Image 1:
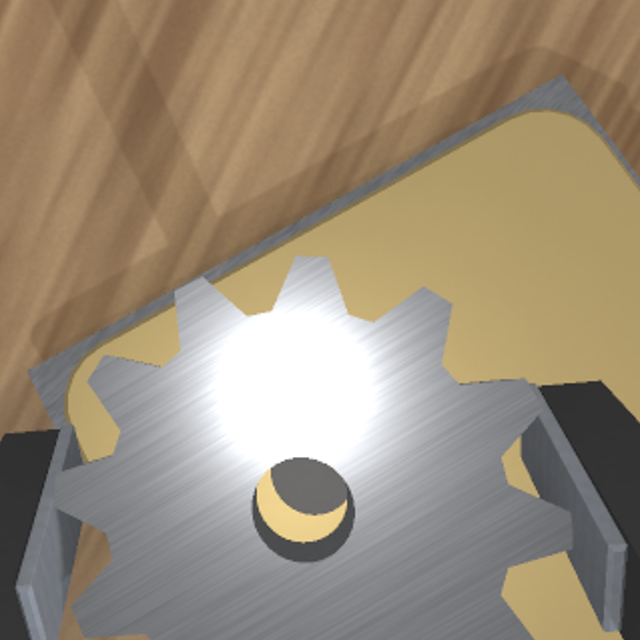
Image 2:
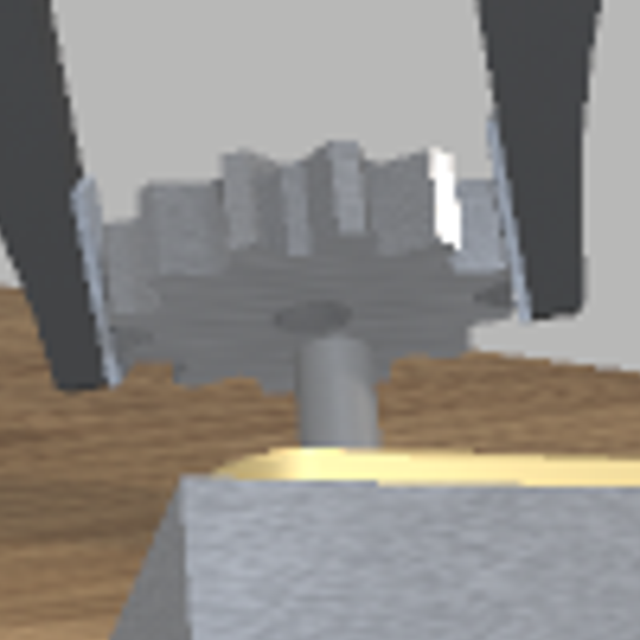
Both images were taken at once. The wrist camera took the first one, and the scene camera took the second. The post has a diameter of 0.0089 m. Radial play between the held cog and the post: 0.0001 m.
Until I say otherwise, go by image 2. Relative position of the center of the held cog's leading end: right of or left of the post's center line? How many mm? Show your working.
Leading end at (313, 317), post at (332, 355)
Gap along the axis ≈ 3.9 mm
Pushed straight on, it lands at (315, 348)
Its miss has a component of 15.9 px left
Scale that way ≈ 8.96 px/mm
Offset = 15.9 / 8.96 = 1.8 mm
Answer: Left, 1.8 mm
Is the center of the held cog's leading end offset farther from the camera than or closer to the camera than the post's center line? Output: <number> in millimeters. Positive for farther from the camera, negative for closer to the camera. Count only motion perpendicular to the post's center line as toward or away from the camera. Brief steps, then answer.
Leading end at (313, 317), post at (332, 355)
Gap along the axis ≈ 3.9 mm
Pushed straight on, it lands at (315, 348)
Its miss has a component of 8.0 px closer to the camera
Scale that way ≈ 3.98 px/mm
Offset = 8.0 / 3.98 = 2.0 mm
Answer: -2.0
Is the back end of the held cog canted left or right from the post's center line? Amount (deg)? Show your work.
Leading end at (313, 317)
10 mm back along its center line: (304, 235)
If it were straight, that would be at (306, 238)
The difference has a component of 1.4 px left
At about 8.85 px/mm, that's 1.4 / 8.85 = 0.2 mm
Its back end leans asin(0.2 / 10) = 1° that way, so its leading end points right
Answer: Left, 1°
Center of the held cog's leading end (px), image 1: (301, 495)
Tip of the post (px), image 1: (312, 471)
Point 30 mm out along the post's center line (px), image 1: (319, 472)
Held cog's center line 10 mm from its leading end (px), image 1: (302, 508)
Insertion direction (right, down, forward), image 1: [0.14, 0.24, 0.96]
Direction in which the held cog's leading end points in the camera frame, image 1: [0.14, 0.16, 0.98]
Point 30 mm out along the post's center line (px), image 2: (312, 123)
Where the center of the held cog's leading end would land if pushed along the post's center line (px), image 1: (301, 494)
